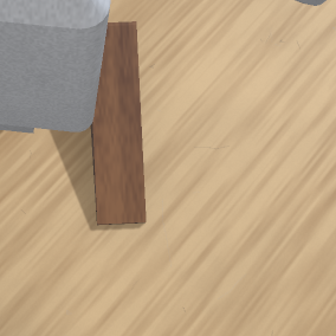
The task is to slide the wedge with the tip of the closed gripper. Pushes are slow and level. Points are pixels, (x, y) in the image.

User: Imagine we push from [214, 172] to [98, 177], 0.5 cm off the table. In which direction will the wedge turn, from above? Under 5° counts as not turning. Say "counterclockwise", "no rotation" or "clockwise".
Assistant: clockwise
